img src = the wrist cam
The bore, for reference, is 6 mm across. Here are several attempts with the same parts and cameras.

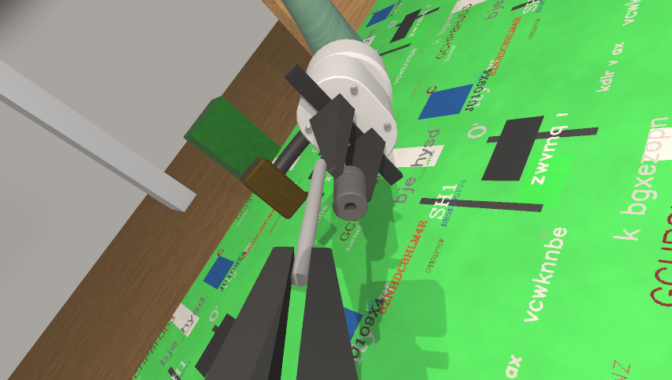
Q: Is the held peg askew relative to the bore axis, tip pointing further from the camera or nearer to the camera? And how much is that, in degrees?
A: 0 degrees
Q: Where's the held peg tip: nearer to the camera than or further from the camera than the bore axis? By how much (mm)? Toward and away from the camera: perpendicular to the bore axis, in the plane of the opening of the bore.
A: 29.6 mm nearer
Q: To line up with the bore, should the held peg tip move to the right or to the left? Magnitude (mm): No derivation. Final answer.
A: 13.4 mm right
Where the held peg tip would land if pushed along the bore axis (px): [322, 152]
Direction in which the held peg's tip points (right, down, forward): [0.06, -0.54, 0.84]

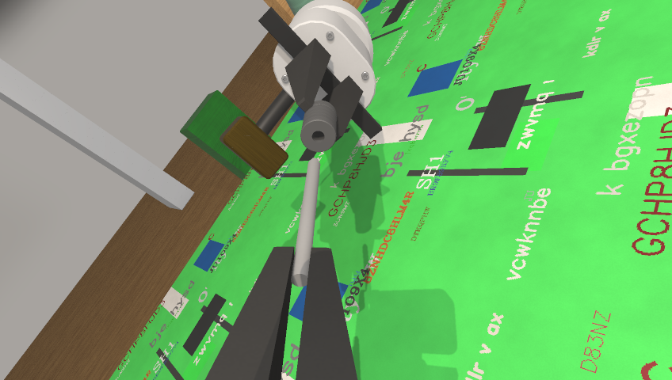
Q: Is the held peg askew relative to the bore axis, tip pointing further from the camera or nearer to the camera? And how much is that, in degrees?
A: 0 degrees
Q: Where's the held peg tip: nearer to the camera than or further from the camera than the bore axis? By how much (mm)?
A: 0.1 mm further
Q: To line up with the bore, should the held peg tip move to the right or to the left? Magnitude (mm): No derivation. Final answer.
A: 0.4 mm right
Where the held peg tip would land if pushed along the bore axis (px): [317, 136]
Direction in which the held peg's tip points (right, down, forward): [0.01, -0.55, 0.83]

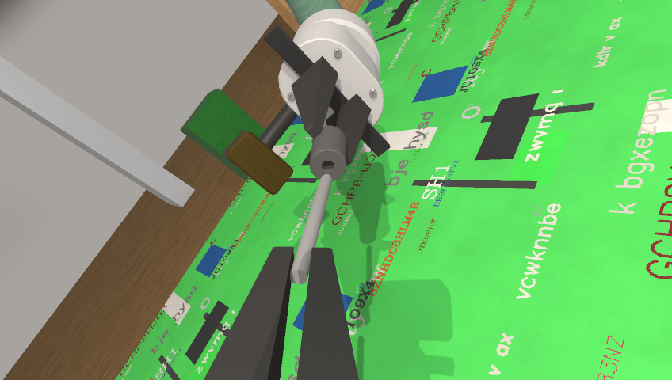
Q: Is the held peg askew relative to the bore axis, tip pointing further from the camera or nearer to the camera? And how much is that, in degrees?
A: 8 degrees further
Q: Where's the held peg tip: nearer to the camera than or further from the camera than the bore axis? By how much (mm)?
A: 1.1 mm nearer
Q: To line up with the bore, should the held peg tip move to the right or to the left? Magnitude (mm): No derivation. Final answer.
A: 0.1 mm right
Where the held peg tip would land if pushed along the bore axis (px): [327, 164]
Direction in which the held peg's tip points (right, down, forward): [0.09, -0.44, 0.90]

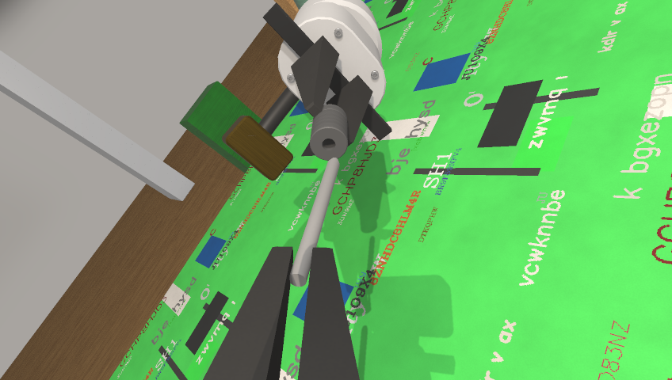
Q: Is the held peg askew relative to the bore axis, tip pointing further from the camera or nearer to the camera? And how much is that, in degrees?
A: 0 degrees
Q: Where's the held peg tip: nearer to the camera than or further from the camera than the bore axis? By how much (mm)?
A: 1.1 mm further
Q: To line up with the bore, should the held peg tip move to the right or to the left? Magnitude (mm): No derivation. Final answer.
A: 2.8 mm left
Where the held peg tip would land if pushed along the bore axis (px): [335, 147]
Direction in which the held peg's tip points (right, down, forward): [0.15, -0.55, 0.82]

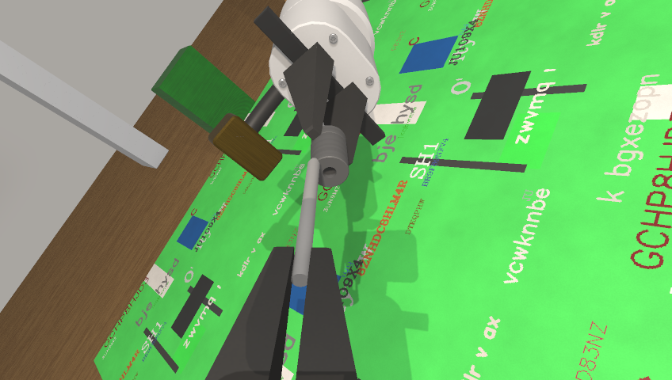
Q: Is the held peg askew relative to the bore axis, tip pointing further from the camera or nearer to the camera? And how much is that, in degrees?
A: 6 degrees further
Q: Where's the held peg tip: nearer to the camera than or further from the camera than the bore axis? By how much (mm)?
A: 6.5 mm nearer
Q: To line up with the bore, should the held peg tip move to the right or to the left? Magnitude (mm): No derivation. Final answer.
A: 6.5 mm right
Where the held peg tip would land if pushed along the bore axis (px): [314, 160]
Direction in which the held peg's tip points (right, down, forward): [0.01, -0.55, 0.83]

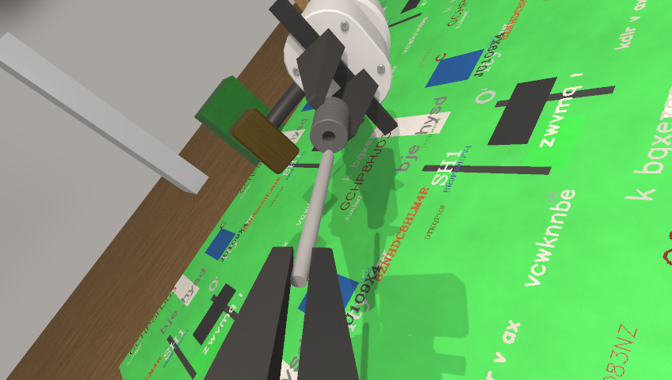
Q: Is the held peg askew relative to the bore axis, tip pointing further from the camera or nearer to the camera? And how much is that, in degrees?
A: 3 degrees nearer
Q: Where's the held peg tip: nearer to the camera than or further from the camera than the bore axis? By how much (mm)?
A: 0.7 mm further
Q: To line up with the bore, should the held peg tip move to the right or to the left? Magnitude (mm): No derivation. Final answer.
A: 1.1 mm left
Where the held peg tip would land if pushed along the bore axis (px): [331, 138]
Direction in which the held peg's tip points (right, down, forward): [0.11, -0.60, 0.79]
